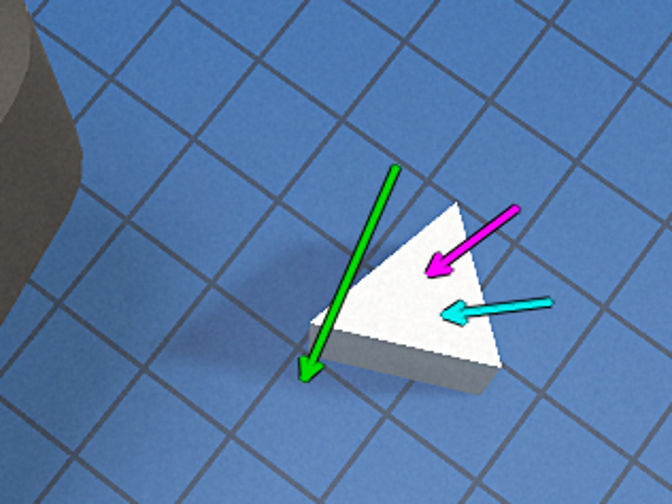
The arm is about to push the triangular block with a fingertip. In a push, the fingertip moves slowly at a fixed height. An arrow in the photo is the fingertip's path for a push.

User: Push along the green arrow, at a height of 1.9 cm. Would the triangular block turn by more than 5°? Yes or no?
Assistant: Yes
